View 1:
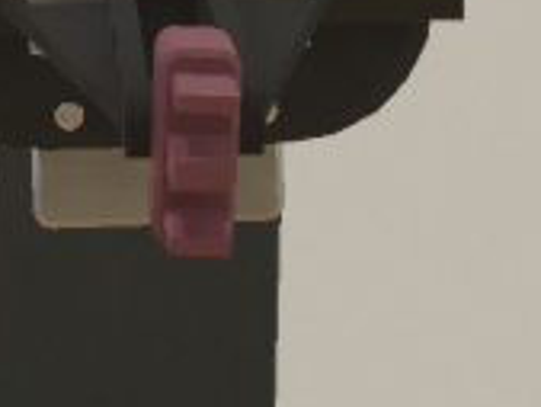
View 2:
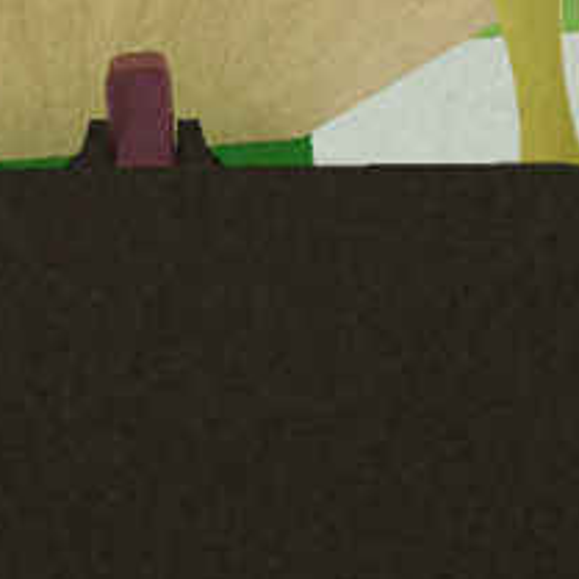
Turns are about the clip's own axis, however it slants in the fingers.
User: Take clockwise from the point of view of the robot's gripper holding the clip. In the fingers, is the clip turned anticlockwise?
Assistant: Yes
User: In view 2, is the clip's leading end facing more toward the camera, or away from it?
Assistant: Away
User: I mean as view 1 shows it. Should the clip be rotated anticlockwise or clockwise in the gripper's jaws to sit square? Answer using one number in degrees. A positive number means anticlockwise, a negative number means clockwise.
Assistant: 4
